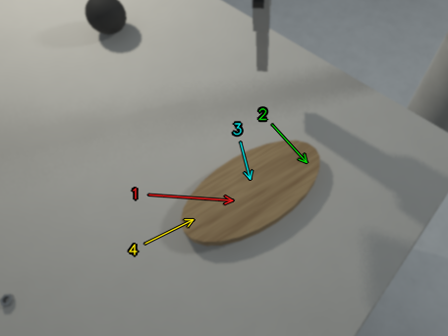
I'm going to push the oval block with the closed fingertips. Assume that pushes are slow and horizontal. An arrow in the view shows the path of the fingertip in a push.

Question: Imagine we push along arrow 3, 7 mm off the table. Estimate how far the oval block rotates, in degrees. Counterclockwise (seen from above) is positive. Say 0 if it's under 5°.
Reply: 0
